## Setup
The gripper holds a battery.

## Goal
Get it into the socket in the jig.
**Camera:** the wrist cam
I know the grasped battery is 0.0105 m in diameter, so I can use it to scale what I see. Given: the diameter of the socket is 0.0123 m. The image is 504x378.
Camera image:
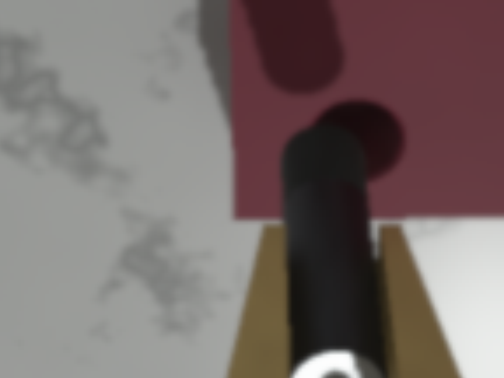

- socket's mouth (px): (355, 142)
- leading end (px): (322, 158)
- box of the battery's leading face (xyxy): [282, 124, 362, 192]
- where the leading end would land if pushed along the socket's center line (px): (319, 119)
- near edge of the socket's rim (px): (352, 102)
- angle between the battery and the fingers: 2.2°
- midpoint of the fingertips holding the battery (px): (329, 267)
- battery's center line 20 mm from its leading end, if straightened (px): (328, 255)
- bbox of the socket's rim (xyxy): [309, 102, 402, 180]
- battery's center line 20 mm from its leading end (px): (328, 252)

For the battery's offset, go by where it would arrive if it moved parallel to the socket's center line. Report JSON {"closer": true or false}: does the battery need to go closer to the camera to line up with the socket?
{"closer": false}

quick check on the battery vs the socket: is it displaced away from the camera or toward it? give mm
toward the camera, 3.9 mm
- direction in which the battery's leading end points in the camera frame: [0.00, -0.62, 0.79]
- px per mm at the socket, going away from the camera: 6.4
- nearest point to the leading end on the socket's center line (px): (359, 181)
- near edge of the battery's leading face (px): (319, 124)

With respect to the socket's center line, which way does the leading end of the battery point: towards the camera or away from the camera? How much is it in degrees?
1.3° away
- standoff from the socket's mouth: 9.2 mm
